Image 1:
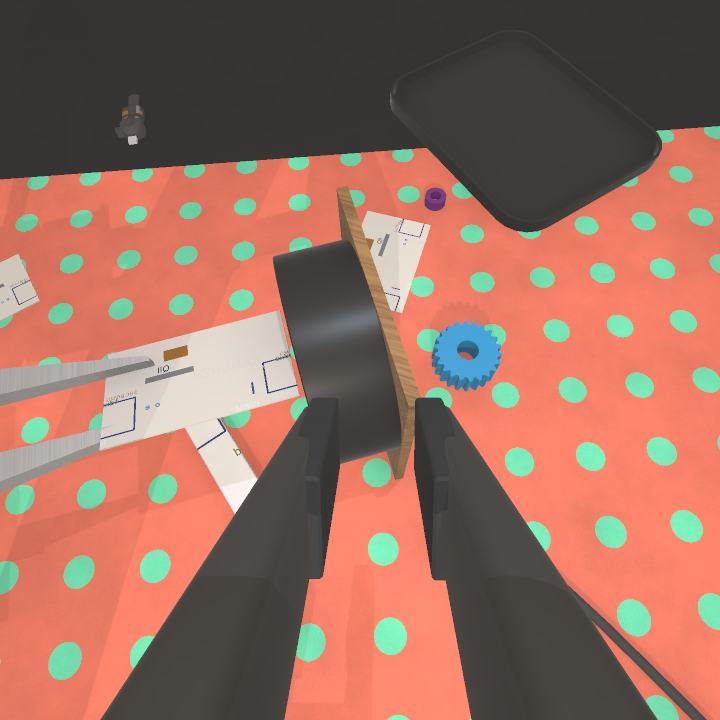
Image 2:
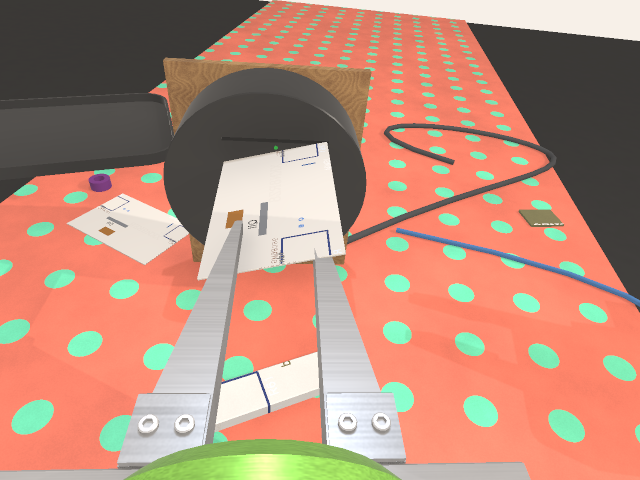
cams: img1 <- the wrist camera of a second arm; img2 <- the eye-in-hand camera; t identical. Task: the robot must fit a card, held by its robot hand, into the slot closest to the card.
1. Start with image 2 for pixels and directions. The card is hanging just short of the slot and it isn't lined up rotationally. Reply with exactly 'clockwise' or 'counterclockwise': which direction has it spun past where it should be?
counterclockwise
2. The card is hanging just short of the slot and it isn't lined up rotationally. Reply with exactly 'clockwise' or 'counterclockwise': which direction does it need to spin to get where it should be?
clockwise
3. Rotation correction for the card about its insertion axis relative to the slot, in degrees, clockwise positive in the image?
+14
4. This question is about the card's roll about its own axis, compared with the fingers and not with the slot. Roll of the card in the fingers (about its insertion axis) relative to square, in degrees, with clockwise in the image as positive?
-14°
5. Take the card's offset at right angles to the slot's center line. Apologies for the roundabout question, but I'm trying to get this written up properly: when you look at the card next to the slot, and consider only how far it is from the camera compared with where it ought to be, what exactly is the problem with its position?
It's too far from the camera
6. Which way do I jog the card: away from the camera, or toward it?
toward
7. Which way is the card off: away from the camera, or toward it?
away
